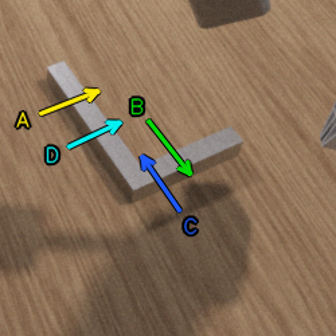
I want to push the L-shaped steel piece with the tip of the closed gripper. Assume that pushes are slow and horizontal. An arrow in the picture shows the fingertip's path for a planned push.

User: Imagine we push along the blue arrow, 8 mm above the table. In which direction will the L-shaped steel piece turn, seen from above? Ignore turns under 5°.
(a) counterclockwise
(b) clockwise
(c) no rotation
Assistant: c

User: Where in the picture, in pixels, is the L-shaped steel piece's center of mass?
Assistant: (130, 139)

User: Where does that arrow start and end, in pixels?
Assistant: From (179, 210) to (142, 157)
